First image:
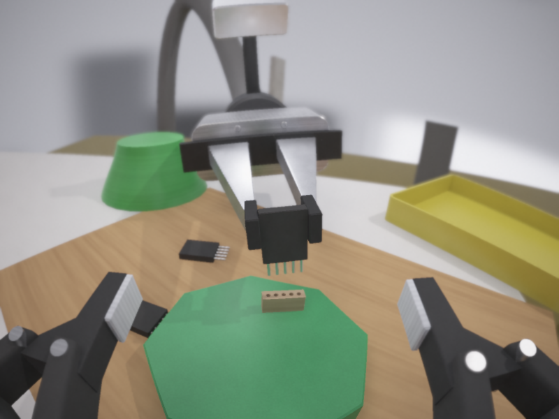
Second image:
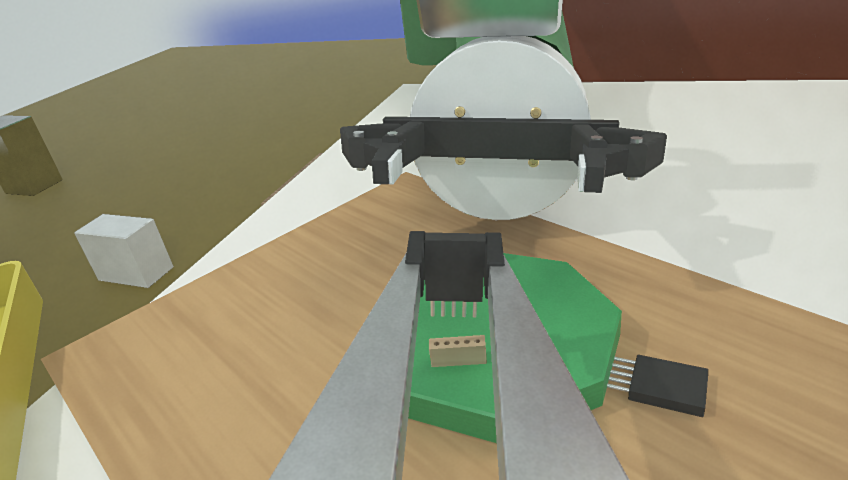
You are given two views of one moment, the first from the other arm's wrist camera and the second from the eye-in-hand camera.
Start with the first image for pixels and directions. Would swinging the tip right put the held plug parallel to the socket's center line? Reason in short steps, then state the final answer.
Tip at (285, 273)
30 mm back along its center line: (282, 210)
If it were straight, that would be at (290, 209)
The difference has a component of 8.2 px left
At about 2.63 px/mm, that's 8.2 / 2.63 = 3.1 mm
Its top leans asin(3.1 / 30) = 6° that way, so its tip points right
Answer: no
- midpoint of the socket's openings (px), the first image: (283, 294)
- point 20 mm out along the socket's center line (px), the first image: (286, 258)
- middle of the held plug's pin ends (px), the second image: (453, 315)
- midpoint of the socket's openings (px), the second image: (456, 342)
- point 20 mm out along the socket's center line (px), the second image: (451, 296)
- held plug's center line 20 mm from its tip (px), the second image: (454, 265)
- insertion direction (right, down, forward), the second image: [0.12, 0.84, 0.52]
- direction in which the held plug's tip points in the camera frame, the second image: [0.01, 0.86, 0.52]
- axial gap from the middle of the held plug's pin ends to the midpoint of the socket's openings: 11.9 mm
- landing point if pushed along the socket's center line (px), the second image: (456, 342)
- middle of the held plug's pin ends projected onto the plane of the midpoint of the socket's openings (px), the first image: (283, 294)
